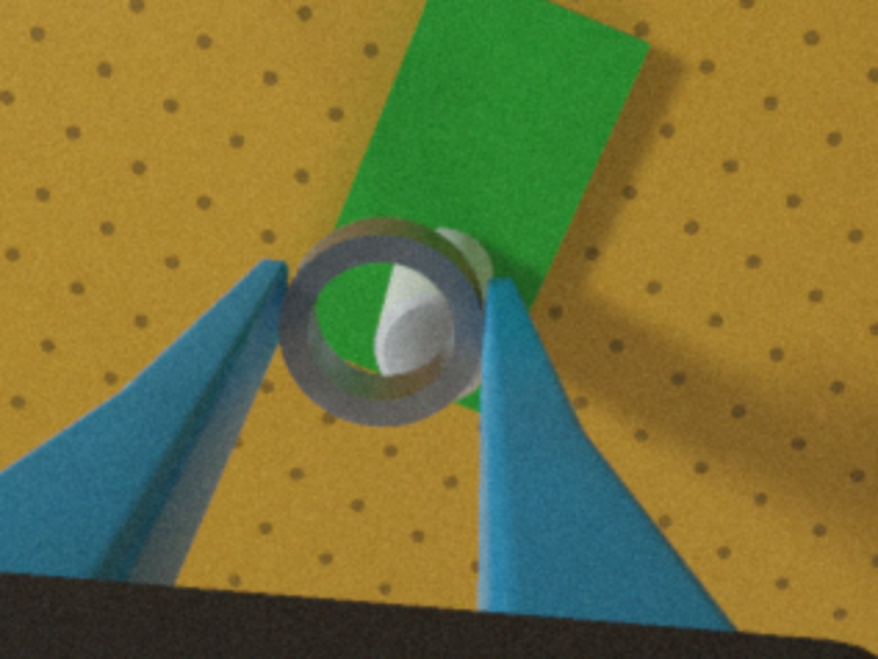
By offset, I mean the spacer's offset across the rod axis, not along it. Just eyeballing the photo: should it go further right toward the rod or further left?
It should go further right.
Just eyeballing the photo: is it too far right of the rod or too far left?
It's too far left.
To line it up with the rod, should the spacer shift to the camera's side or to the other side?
the other side
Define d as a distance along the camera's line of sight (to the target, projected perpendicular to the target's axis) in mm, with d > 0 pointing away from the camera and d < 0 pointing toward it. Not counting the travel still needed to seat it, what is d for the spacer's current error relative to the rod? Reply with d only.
-13.0
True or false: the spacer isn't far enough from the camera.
True
